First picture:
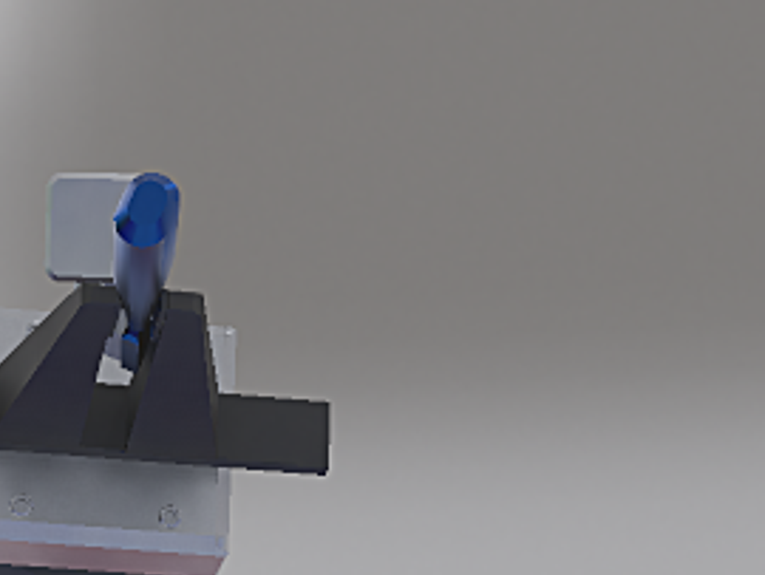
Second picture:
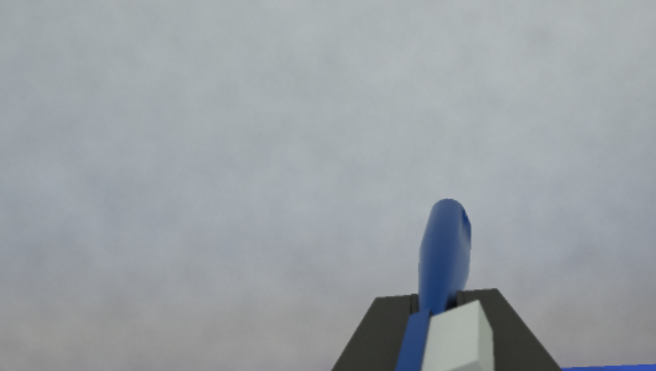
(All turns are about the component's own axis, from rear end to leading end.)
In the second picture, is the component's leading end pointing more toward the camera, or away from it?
Away

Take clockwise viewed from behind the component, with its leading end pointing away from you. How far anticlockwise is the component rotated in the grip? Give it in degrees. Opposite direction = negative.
20

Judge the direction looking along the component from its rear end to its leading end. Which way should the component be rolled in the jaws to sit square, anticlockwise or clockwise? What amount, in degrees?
20 degrees clockwise

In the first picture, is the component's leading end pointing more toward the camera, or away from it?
Toward
